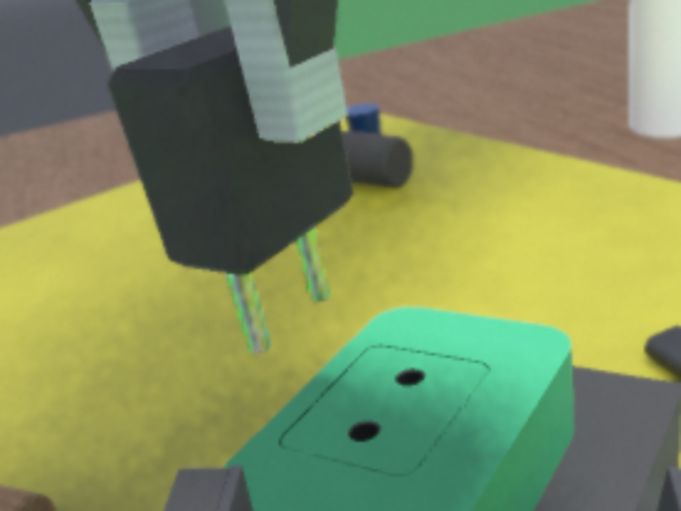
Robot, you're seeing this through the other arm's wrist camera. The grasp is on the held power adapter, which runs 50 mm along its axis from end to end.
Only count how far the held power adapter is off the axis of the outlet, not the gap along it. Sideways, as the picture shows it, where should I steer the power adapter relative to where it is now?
Further right
